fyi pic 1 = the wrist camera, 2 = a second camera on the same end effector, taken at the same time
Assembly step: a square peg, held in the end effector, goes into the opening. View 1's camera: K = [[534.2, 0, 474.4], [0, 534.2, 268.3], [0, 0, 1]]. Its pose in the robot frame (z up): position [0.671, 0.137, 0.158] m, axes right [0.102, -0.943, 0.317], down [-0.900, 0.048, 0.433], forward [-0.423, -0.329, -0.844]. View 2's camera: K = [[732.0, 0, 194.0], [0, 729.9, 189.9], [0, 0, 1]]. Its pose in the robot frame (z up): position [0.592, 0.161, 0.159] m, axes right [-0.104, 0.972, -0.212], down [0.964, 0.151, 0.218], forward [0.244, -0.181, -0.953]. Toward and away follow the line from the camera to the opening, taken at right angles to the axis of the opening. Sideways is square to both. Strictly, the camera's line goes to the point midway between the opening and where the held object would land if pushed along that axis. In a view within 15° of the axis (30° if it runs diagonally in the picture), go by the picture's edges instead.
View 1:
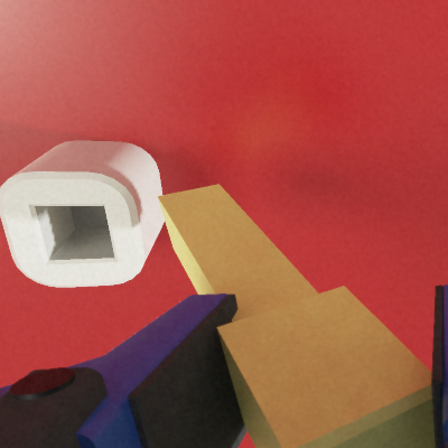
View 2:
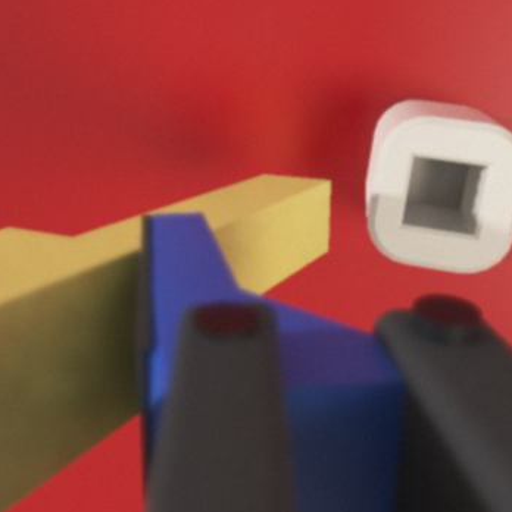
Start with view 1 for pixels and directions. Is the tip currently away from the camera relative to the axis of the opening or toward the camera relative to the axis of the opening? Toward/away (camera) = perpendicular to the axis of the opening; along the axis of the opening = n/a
toward

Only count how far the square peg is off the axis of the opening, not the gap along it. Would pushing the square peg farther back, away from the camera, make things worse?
No

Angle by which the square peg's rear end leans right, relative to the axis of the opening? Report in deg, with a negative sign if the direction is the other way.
+15

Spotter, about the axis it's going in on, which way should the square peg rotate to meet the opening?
Clockwise

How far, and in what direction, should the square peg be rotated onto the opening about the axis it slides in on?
7 degrees clockwise

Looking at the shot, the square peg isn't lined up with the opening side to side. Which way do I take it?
Left

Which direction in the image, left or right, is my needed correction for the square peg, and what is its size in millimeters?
Left, 17.5 mm
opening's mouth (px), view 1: (75, 234)
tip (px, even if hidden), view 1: (195, 214)
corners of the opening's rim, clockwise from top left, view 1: (33, 207), (103, 206), (114, 259), (47, 261)
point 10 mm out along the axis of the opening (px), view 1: (59, 253)
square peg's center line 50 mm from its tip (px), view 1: (269, 319)
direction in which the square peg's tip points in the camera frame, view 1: [-0.60, -0.40, 0.70]
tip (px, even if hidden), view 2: (297, 211)
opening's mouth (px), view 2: (444, 196)
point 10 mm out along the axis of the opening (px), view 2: (451, 210)
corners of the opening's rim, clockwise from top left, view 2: (414, 156), (489, 167), (475, 236), (401, 225)
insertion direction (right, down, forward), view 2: [0.21, -0.22, 0.95]
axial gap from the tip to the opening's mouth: 0.0040 m
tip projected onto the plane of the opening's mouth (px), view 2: (299, 205)
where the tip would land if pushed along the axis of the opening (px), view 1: (197, 208)

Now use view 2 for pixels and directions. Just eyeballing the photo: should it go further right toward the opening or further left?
It should go further right.

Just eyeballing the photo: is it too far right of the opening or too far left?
It's too far left.
